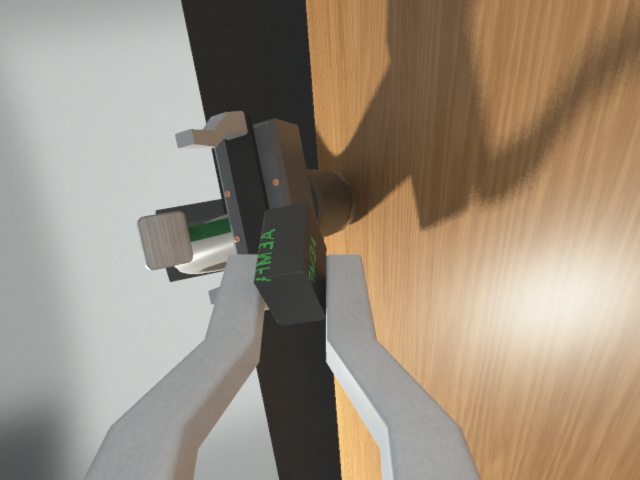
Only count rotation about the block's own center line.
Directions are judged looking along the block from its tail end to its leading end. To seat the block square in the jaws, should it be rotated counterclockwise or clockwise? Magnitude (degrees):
Clockwise, 16 deg
